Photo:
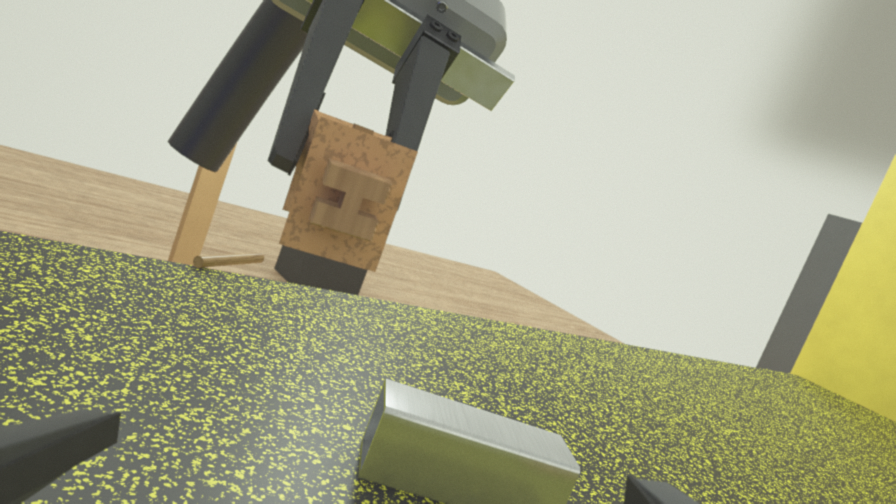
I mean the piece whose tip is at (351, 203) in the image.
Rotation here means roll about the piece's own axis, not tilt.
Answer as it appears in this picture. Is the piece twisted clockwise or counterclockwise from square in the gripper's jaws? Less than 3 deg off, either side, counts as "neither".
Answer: counterclockwise
